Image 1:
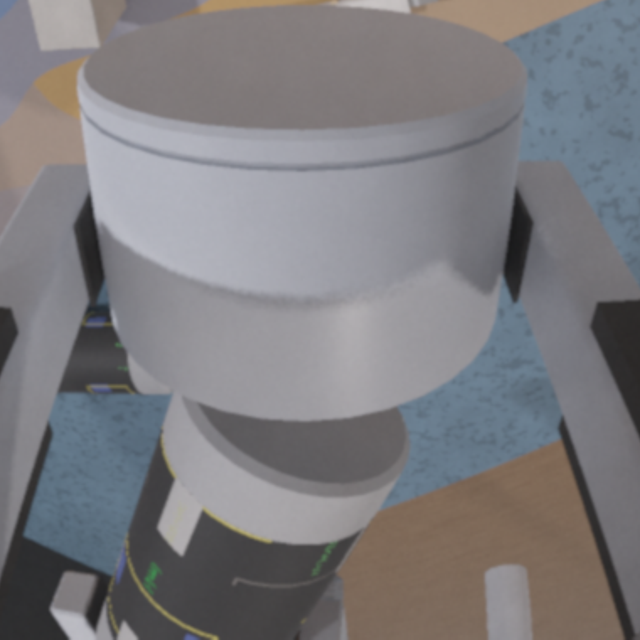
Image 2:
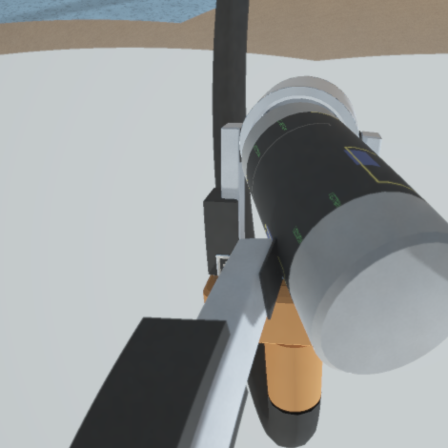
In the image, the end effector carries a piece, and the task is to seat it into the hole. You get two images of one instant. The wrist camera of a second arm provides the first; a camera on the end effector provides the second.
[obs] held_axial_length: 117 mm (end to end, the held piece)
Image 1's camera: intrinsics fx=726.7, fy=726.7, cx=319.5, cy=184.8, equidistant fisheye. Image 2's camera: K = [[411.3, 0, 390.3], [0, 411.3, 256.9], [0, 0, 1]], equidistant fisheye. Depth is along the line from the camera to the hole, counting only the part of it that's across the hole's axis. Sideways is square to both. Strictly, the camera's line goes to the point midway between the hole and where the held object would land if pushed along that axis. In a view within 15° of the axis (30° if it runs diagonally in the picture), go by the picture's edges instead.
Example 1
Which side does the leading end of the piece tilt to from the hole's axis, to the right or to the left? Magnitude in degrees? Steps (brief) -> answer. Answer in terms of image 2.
Leading end at [294, 153]
50 mm back along its center line: [326, 201]
If it were straight, that would be at [282, 193]
The difference has a component of 45.0 px to the right
At about 2.52 px/mm, that's 45.0 / 2.52 = 17.9 mm
Its tail end leans asin(17.9 / 50) = 21° that way, so its leading end points to the left
Answer: 21° left

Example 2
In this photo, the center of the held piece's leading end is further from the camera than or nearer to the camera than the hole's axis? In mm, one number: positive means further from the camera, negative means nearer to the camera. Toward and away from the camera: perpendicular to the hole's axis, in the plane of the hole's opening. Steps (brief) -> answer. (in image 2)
Image 2: leading end at [294, 153], hole at [298, 146]
Image 1: leading end at [301, 399], hole at [303, 287]
Let g be the gap along the axis, d the offset away from image 2's camera, and s the offset to the right in image 2
s ≈ -0.8 mm
In image 2 it looks 4.1 mm out along the axis: 0.31 g + 0.95 d + 0.01 s = 4.1
In image 1 it looks 25.2 mm out along the axis: 0.83 g + 0.55 d + 0.13 s = 25.2
Solving: g = 35.2 mm, d = -7.2 mm
Answer: -7.2
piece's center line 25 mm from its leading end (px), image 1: [266, 474]
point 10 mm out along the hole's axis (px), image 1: [304, 329]
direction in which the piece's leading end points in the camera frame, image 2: [-0.44, -0.58, 0.68]
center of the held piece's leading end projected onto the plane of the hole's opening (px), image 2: [300, 134]
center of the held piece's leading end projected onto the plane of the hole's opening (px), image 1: [299, 267]

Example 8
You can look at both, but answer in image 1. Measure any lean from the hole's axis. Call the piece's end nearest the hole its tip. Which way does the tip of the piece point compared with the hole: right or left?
Right

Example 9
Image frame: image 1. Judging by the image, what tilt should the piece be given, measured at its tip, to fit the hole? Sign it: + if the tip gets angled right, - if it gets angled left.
-21°
